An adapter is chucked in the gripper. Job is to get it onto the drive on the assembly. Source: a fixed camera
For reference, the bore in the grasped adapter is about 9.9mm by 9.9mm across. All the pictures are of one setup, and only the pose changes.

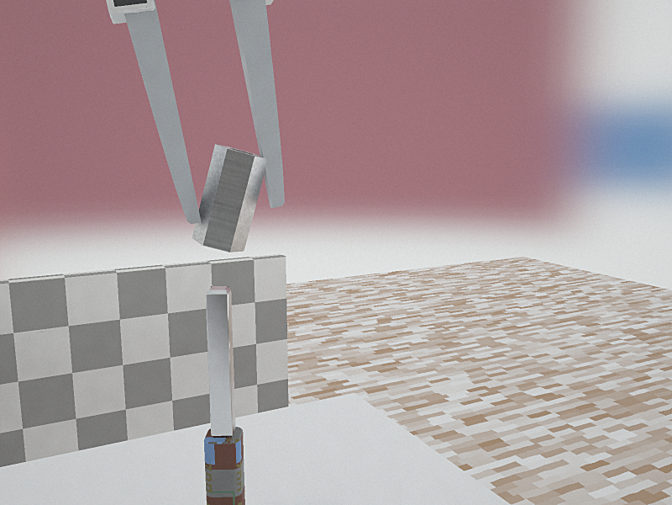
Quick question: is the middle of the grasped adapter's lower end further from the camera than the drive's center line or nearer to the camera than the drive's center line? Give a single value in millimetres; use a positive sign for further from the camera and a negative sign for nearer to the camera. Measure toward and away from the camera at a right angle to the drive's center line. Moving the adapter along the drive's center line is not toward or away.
2.8
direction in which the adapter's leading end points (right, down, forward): [-0.27, 0.95, 0.16]

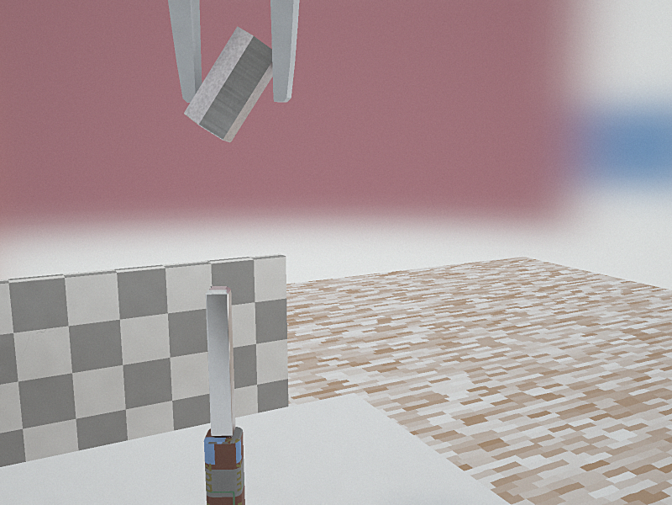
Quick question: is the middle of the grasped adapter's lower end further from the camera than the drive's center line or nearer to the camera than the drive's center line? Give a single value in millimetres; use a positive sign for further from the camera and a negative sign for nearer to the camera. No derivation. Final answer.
4.5
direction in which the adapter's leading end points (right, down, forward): [-0.56, 0.82, 0.13]

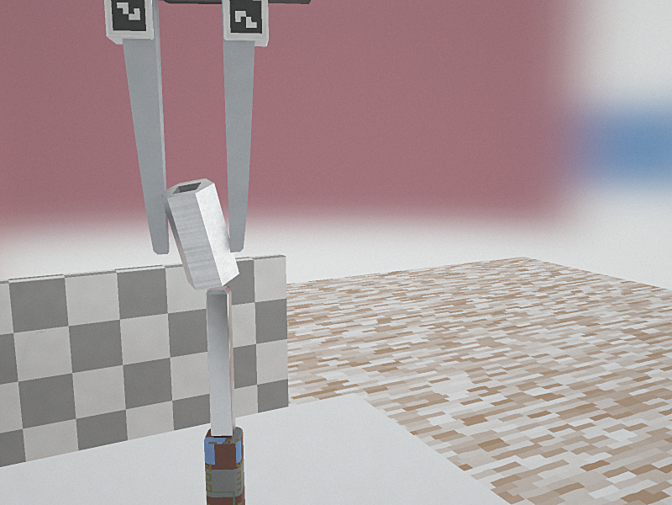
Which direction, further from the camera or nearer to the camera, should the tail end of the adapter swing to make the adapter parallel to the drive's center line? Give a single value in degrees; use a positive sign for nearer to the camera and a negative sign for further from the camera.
-11
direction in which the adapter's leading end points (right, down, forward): [0.19, 0.90, 0.39]

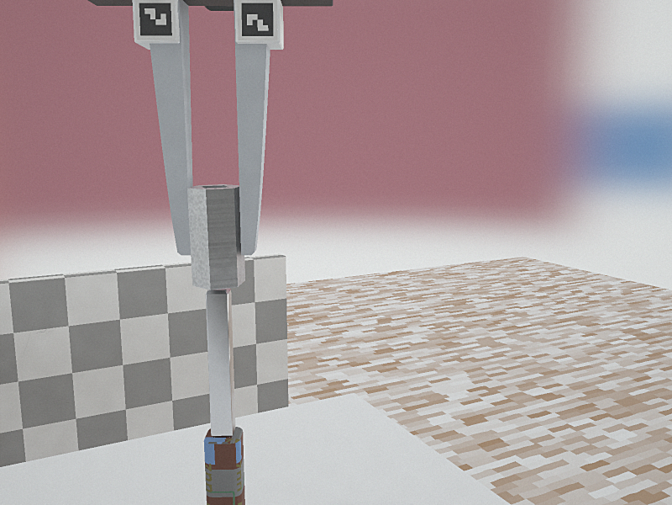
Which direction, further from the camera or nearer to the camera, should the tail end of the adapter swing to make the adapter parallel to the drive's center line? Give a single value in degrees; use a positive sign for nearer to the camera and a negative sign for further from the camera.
-1
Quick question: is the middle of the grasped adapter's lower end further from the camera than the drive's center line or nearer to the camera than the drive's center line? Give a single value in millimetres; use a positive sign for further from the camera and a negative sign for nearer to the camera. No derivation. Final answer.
-2.0
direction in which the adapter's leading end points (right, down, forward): [0.01, 0.98, 0.20]

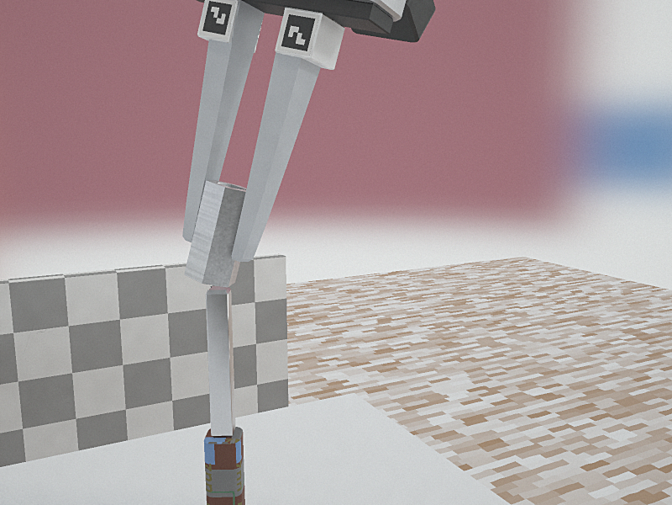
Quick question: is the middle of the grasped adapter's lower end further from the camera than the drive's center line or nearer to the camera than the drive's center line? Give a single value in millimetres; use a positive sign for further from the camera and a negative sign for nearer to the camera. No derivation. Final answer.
2.1
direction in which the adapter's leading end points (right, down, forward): [-0.26, 0.95, 0.16]

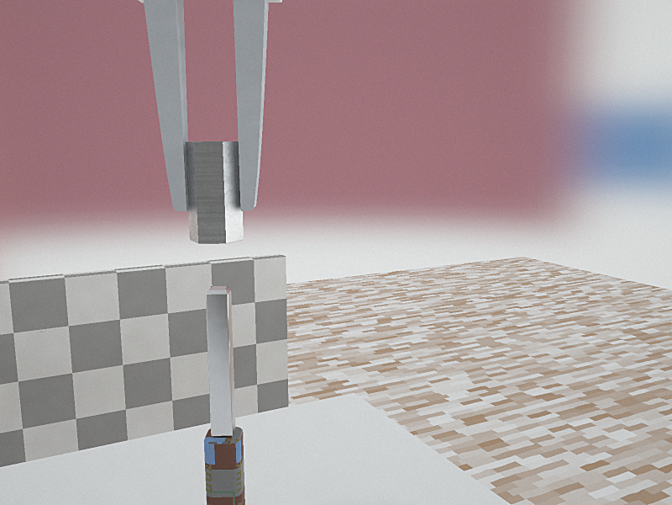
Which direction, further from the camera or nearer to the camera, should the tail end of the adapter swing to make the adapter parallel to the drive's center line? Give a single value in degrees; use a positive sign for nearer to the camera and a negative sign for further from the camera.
0
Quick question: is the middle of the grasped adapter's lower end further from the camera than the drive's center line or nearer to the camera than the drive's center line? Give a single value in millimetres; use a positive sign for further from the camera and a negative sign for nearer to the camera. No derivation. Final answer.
0.0
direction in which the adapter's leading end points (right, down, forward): [0.00, 0.98, 0.18]

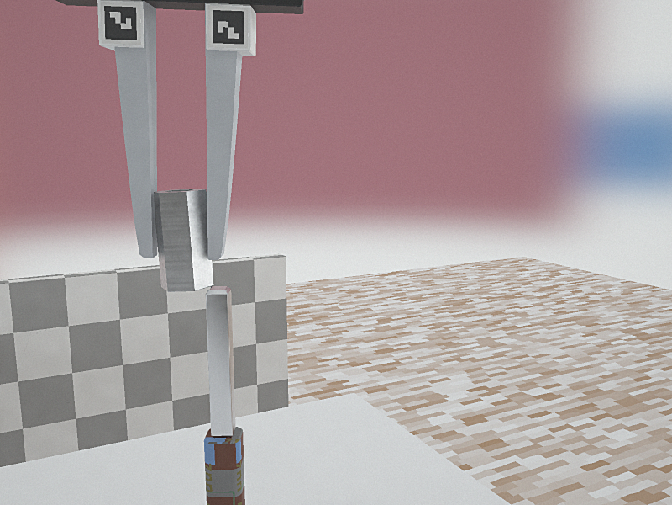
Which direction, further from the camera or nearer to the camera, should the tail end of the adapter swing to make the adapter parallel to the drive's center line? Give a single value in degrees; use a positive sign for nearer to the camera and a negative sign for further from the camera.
1
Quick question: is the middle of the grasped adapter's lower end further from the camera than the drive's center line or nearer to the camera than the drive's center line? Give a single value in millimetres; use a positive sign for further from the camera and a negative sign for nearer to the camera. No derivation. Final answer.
2.9
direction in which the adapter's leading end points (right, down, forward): [0.04, 0.99, 0.16]

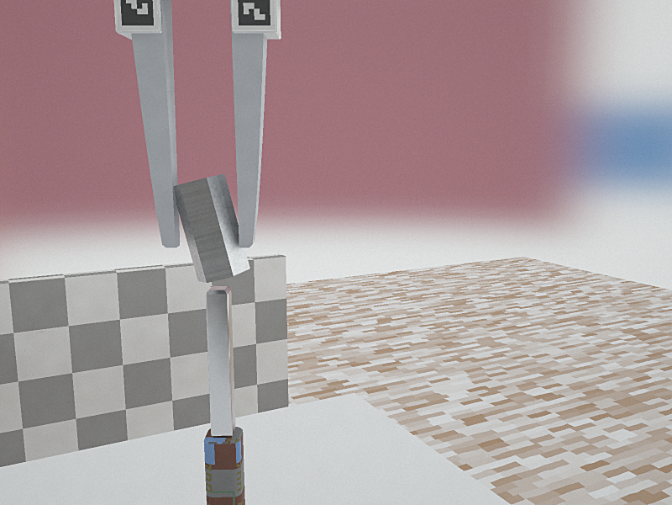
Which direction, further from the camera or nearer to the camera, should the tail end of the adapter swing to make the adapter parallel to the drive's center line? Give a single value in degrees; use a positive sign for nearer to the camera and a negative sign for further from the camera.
4
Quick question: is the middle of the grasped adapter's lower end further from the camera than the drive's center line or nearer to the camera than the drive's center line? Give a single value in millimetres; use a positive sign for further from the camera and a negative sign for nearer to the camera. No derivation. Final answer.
-4.2
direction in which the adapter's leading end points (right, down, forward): [0.24, 0.96, 0.14]
